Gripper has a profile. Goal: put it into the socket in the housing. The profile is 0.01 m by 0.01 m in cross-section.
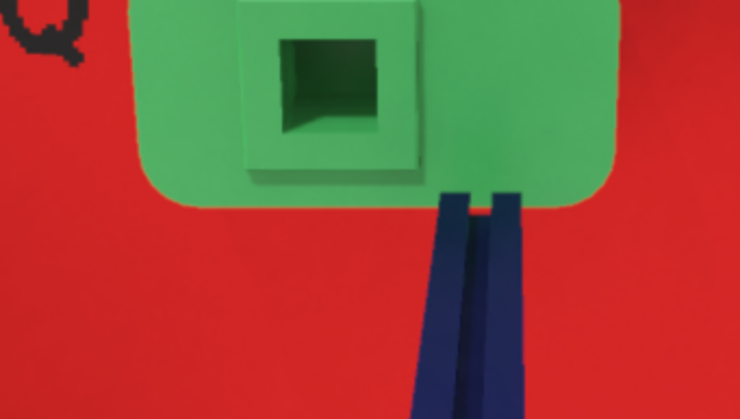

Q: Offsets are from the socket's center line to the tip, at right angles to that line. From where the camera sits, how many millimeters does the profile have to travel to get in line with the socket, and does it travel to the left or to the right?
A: 20 mm, to the left
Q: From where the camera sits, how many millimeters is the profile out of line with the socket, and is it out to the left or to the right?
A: 20 mm, to the right
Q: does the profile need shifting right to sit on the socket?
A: no
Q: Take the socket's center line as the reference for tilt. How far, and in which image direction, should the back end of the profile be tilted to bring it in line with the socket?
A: 2° to the right
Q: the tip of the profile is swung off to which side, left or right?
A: right
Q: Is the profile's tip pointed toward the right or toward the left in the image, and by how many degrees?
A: Toward the right, 2°
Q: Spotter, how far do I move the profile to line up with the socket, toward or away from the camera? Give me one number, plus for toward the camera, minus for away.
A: +14 mm
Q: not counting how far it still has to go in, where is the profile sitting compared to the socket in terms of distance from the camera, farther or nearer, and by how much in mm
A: farther, 14 mm
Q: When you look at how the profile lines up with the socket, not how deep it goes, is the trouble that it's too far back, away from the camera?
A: Yes
